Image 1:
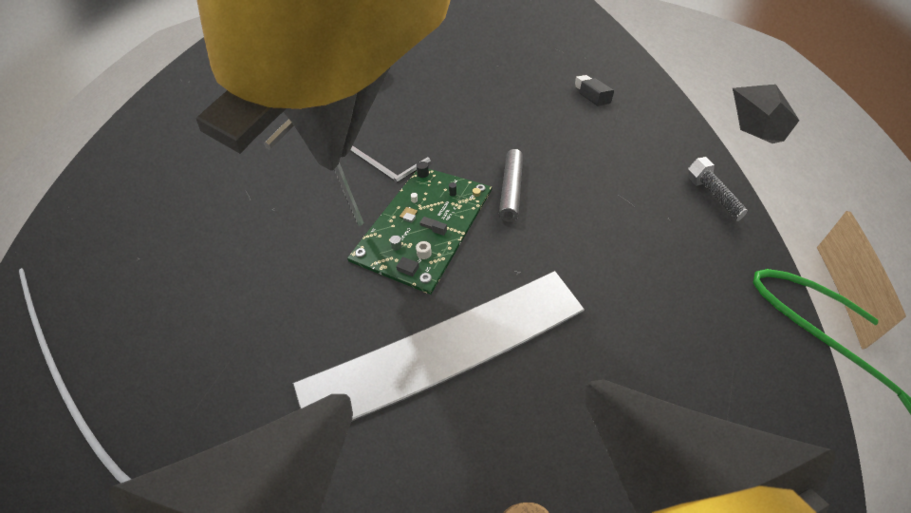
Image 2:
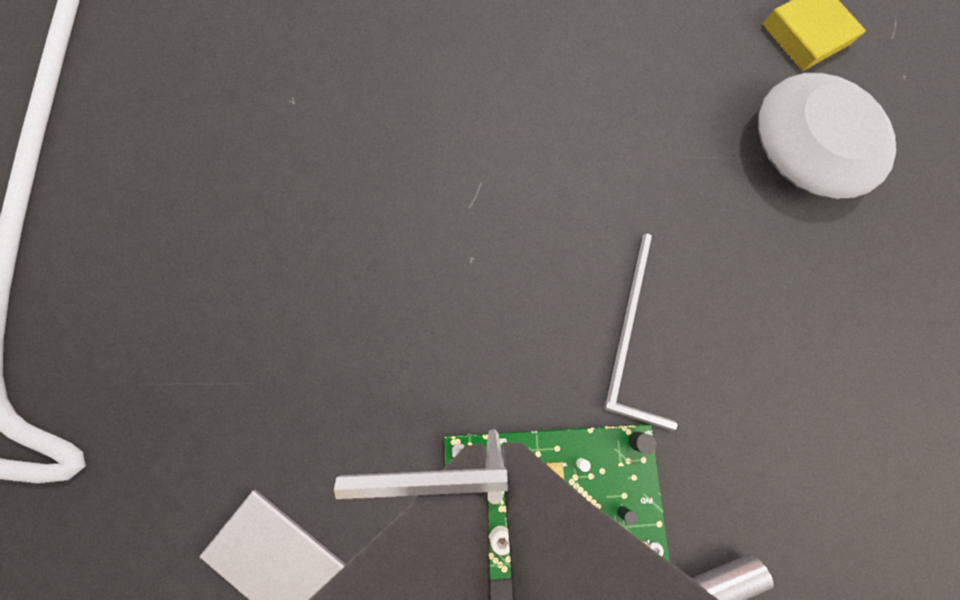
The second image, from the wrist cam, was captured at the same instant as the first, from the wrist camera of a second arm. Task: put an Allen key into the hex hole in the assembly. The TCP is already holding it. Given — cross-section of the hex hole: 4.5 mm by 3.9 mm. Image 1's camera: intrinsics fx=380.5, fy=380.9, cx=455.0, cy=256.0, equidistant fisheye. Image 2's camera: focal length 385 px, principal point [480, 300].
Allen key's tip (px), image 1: [360, 223]
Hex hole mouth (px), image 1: [423, 246]
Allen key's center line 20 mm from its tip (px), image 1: [349, 198]
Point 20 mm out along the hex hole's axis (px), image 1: [420, 219]
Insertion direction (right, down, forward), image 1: [0.01, 0.62, 0.79]
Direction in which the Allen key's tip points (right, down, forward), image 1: [0.08, 0.56, 0.83]
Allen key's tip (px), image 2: [493, 434]
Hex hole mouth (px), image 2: [502, 543]
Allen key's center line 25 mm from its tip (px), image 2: [493, 442]
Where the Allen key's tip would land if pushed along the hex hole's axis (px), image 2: [492, 433]
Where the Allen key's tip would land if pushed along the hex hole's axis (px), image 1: [361, 227]
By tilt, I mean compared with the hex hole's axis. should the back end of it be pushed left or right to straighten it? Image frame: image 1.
right
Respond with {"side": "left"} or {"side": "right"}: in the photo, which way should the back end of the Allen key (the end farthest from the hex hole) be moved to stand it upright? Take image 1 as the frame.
{"side": "right"}
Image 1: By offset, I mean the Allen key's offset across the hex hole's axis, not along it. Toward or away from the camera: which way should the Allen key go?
Toward the camera
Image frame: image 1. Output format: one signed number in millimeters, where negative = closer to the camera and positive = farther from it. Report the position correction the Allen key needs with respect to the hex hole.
-22.7
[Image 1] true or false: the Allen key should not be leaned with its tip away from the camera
true
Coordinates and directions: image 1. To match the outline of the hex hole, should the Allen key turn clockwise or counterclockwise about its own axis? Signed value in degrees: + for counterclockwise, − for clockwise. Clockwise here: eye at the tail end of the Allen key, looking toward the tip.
0
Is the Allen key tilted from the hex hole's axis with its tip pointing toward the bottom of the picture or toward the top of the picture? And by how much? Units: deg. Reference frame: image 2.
1° down
